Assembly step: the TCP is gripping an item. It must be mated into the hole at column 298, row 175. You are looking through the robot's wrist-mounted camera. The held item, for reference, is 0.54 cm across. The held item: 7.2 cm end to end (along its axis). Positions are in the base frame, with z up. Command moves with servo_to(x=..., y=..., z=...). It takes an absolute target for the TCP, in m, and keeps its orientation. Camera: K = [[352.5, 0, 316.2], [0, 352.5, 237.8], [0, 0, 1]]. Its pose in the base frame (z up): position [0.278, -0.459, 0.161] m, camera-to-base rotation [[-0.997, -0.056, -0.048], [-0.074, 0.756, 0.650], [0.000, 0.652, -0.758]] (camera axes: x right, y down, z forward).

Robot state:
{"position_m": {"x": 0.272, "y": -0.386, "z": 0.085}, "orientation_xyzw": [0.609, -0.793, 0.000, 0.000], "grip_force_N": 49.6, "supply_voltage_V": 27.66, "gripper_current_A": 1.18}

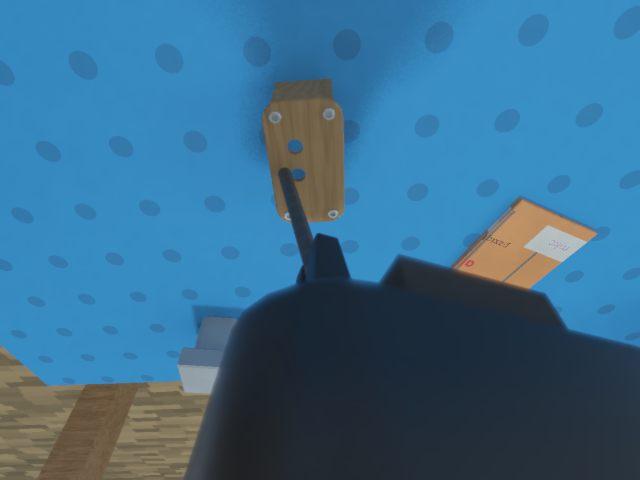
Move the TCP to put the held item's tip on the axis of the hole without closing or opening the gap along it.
servo_to(x=0.266, y=-0.384, z=0.085)
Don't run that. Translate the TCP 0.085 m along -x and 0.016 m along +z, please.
servo_to(x=0.187, y=-0.386, z=0.101)
